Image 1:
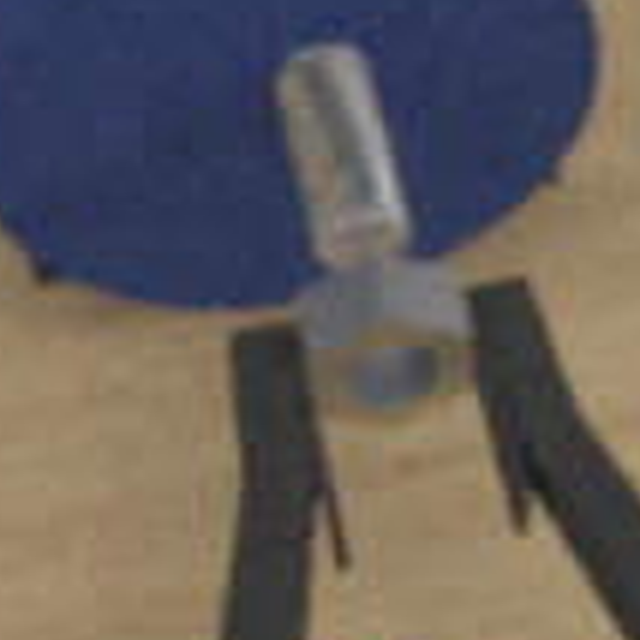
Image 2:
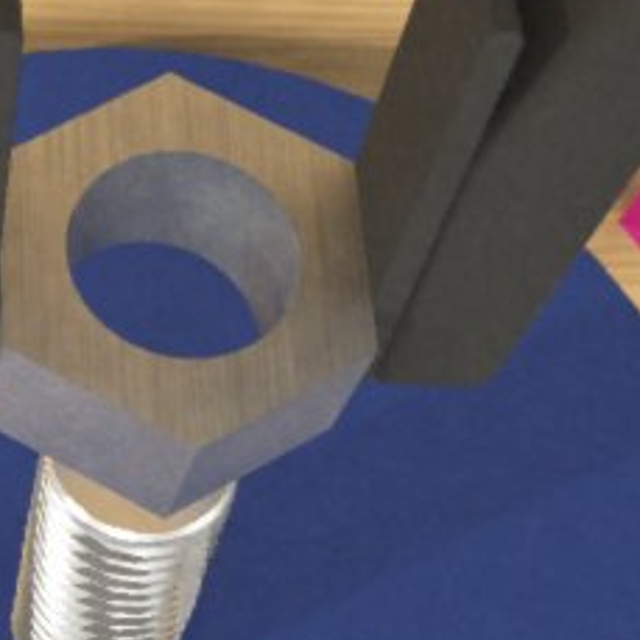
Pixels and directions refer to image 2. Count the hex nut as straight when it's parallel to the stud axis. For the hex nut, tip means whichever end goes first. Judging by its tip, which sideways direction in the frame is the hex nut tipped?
Left

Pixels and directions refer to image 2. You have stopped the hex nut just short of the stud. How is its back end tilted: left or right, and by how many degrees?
Right, 3.1°

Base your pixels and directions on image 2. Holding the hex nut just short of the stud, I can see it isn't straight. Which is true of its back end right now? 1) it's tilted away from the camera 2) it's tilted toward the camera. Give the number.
2

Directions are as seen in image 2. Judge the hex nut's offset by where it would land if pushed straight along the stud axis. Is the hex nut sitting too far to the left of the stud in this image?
Yes

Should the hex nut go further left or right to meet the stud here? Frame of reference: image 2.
right

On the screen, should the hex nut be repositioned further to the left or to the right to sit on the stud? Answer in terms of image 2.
It should be repositioned further to the right.

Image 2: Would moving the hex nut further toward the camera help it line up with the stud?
Yes

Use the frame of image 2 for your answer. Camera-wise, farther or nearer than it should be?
Farther
